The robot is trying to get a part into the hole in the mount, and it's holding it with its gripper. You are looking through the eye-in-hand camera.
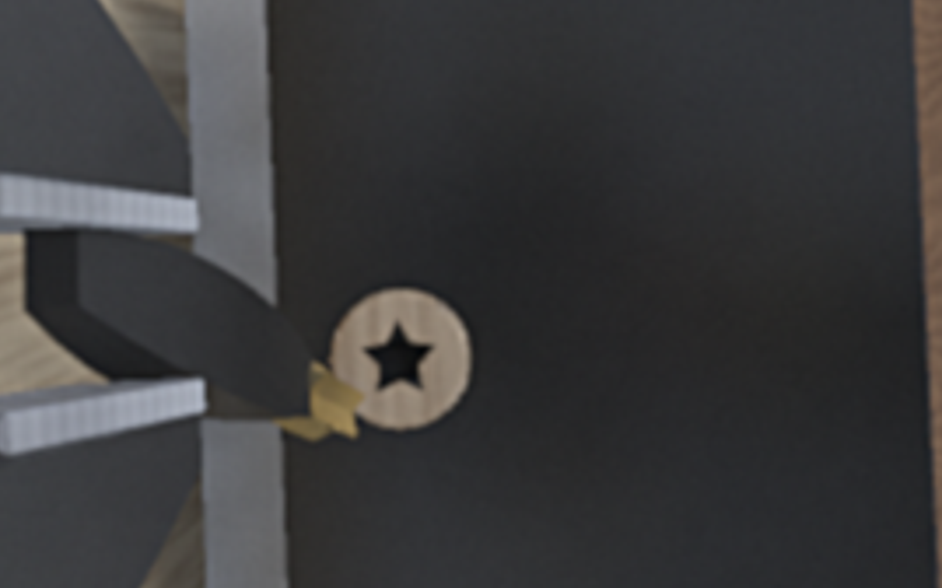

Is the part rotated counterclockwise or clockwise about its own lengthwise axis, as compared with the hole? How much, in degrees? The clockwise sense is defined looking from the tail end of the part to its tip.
3° counterclockwise
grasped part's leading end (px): [334, 409]
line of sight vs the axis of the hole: 11°
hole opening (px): [398, 359]
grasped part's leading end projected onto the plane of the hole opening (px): [381, 395]
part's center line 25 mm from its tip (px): [274, 379]
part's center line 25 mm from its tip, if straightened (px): [272, 427]
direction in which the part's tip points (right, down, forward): [0.06, 0.19, 0.98]
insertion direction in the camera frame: [0.06, 0.02, 1.00]
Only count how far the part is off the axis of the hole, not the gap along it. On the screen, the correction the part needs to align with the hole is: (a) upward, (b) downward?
(a) upward
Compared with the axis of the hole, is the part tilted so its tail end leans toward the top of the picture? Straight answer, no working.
yes
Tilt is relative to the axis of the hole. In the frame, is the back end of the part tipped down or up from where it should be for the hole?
up
